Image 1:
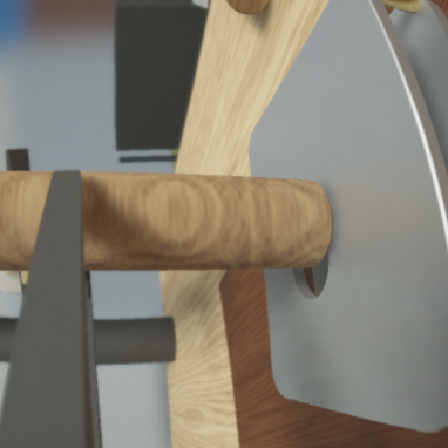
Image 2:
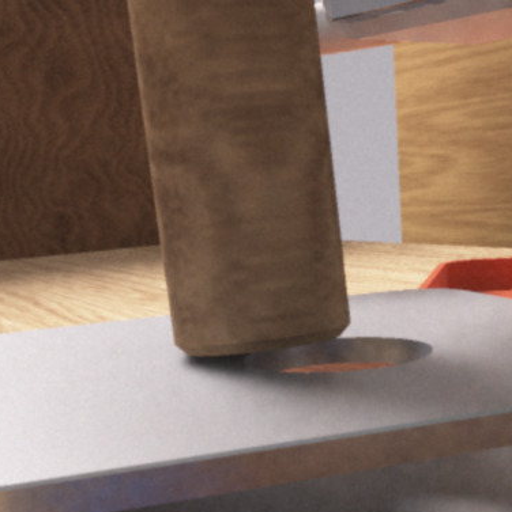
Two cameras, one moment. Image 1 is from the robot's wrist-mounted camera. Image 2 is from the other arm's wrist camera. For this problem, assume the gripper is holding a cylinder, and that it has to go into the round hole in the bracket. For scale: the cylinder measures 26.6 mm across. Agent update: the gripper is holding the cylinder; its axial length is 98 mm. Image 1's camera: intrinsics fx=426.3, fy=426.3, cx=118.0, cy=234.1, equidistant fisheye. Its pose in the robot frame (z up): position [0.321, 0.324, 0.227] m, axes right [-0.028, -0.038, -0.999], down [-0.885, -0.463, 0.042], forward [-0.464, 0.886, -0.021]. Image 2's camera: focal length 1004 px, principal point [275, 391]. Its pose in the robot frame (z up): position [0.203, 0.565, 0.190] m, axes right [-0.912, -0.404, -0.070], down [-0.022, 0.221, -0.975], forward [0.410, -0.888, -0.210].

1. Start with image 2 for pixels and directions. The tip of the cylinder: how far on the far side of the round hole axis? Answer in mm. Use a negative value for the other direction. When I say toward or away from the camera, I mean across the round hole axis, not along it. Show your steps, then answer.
Image 2: tip at [263, 344], round hole at [338, 353]
Image 1: tip at [311, 223], round hole at [308, 256]
Let g be the gap along the axis, d the offset away from image 2's camera, and s the offset to the right in image 2
s ≈ -10.8 mm
In image 2 it looks 2.0 mm out along the axis: 0.98 g + 0.18 d + 0.01 s = 2.0
In image 1 it looks -1.8 mm out along the axis: 0.89 g - 0.44 d + 0.07 s = -1.8
Solving: g = 1.3 mm, d = 4.9 mm
Final answer: 4.9
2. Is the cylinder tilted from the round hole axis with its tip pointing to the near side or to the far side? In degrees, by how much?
Near side, 4 degrees
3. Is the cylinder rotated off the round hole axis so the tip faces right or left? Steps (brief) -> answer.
Tip at [263, 344]
30 mm back along its center line: [238, 141]
If it were straight, that would be at [248, 139]
The difference has a component of 10.8 px left
At about 6.89 px/mm, that's 10.8 / 6.89 = 1.6 mm
Its tail end leans asin(1.6 / 30) = 3° that way, so its tip points right
Final answer: Right
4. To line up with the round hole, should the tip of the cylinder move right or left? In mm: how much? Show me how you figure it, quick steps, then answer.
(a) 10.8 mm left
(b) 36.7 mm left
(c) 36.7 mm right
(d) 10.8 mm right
Tip at [263, 344], round hole at [338, 353]
Gap along the axis ≈ 1.2 mm
Pushed straight in, it lands at [264, 352]
Its miss has a component of 73.3 px left
Scale that way ≈ 6.77 px/mm
Offset = 73.3 / 6.77 = 10.8 mm
Final answer: d
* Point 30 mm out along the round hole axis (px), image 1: [219, 262]
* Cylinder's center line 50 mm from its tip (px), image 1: [152, 221]
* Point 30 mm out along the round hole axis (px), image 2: [325, 141]
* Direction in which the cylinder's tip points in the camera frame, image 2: [0.12, 0.98, 0.13]
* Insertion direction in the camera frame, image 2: [0.07, 0.98, 0.21]
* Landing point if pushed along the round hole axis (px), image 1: [315, 223]
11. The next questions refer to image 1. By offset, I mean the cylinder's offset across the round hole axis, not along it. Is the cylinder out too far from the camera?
No
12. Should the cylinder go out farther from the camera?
Yes
